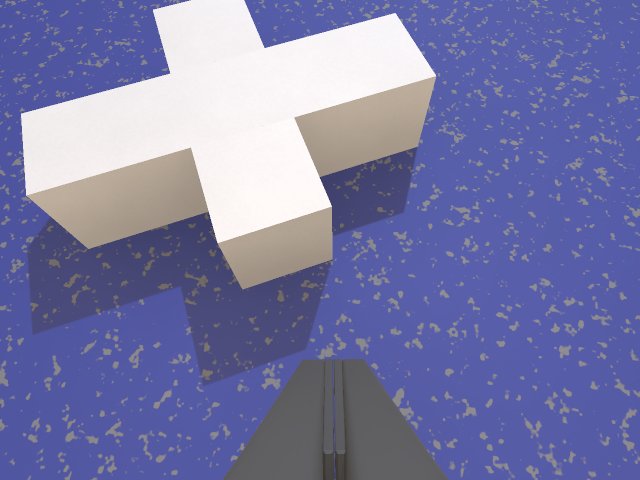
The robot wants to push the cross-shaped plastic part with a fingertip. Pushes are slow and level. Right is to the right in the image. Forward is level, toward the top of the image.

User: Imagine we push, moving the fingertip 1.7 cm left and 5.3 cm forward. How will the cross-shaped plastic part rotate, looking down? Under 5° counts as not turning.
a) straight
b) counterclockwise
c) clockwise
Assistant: a

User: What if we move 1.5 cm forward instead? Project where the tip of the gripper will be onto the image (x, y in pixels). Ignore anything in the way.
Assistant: [332, 323]

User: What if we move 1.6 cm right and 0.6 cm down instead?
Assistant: [401, 393]

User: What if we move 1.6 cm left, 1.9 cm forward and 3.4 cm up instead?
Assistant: [238, 249]
